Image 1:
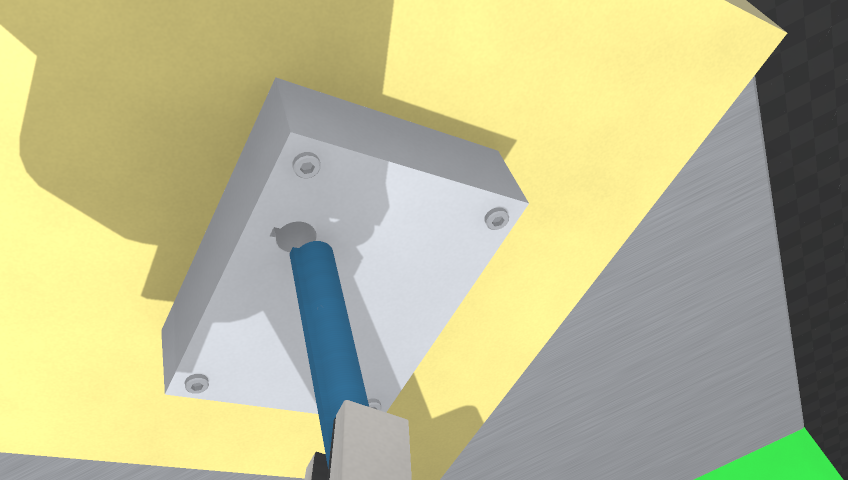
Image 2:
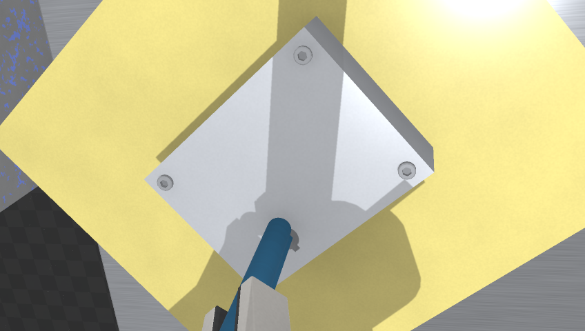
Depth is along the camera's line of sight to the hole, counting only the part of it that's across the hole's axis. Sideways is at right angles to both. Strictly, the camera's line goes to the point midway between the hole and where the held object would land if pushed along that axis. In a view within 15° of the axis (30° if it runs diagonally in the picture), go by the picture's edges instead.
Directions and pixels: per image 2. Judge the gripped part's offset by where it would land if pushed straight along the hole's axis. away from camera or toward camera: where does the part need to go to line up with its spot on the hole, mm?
away from camera, 3.5 mm
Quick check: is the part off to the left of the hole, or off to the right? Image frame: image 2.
It's off to the left.
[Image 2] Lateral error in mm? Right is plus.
-3.4 mm
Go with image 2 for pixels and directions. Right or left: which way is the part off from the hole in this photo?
It's off to the left.
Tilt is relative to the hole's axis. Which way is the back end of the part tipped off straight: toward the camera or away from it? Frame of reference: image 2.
The back end is tipped toward the camera.
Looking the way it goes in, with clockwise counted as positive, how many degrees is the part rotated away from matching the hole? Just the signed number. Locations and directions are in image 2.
-3
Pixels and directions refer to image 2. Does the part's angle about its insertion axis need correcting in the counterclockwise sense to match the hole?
No.
